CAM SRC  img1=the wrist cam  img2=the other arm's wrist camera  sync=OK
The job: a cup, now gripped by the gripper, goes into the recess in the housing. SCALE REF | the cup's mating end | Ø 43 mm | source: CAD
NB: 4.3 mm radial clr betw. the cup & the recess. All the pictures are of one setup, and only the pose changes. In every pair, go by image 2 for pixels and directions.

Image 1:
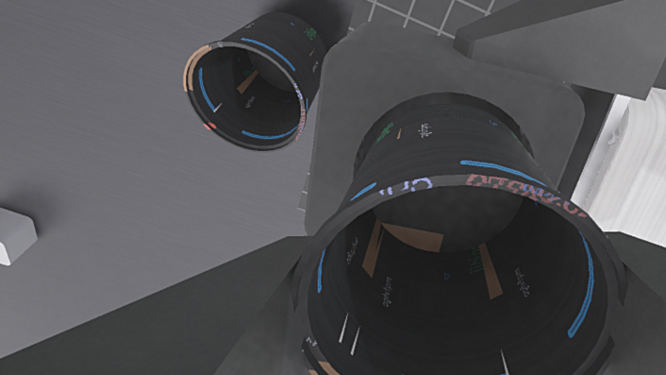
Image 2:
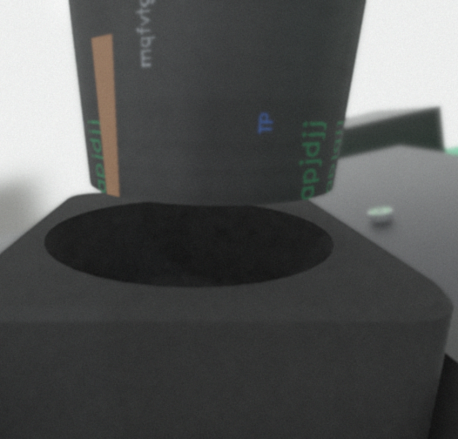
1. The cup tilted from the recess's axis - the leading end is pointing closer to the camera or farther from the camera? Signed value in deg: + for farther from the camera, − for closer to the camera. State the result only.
0
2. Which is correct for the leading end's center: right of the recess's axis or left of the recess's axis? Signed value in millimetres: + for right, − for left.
3.8
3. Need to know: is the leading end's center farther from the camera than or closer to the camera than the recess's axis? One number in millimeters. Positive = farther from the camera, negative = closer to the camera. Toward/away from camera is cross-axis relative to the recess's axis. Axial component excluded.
1.1
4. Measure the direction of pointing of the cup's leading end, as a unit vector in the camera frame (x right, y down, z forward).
[0.00, 0.96, 0.26]

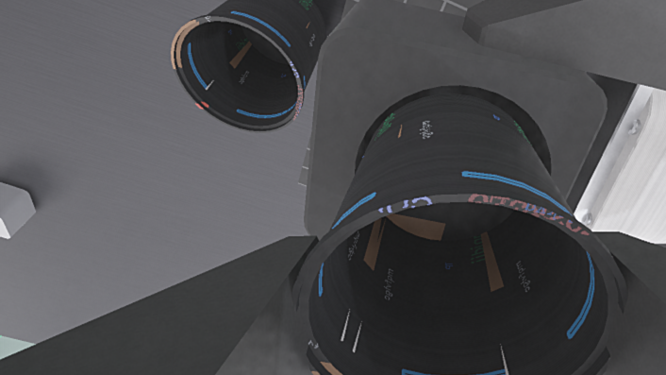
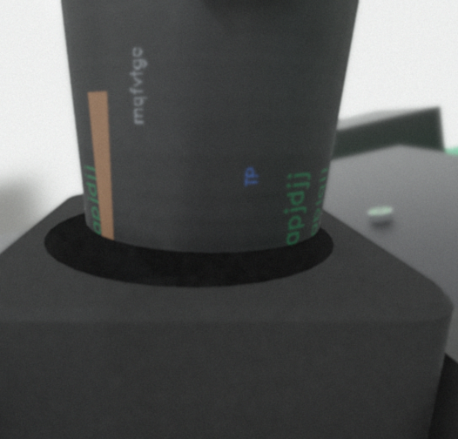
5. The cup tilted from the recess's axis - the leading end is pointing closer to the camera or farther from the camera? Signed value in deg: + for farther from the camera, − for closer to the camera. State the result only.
-1
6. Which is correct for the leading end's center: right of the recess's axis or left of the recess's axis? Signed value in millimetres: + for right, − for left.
2.5
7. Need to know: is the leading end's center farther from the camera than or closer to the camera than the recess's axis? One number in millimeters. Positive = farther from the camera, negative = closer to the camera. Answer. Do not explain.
2.1
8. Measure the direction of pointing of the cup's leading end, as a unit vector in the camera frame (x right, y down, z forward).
[-0.01, 0.97, 0.26]

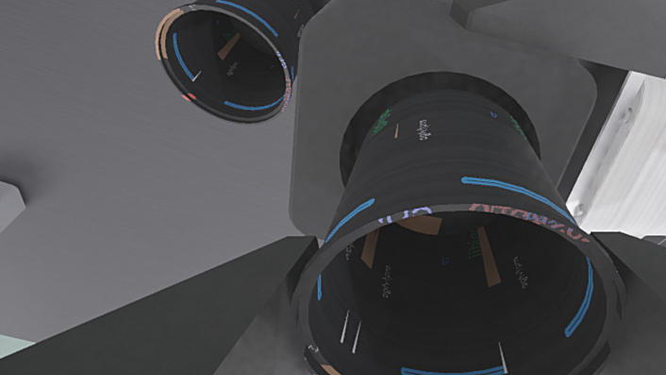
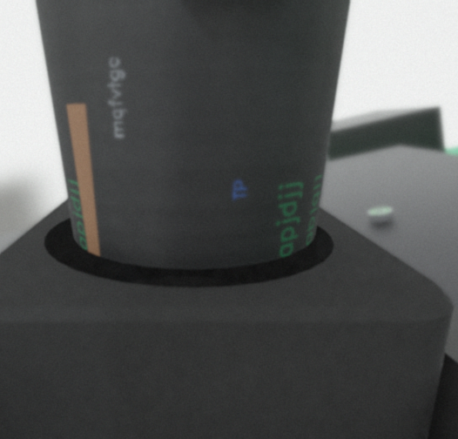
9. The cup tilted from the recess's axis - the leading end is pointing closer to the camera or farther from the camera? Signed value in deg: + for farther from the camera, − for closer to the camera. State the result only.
1
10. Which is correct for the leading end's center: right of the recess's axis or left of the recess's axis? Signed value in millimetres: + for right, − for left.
1.0
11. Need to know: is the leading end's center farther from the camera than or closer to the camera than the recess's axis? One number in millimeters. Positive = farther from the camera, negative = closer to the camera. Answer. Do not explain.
-0.9
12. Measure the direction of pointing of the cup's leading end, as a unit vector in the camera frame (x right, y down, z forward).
[0.02, 0.96, 0.28]
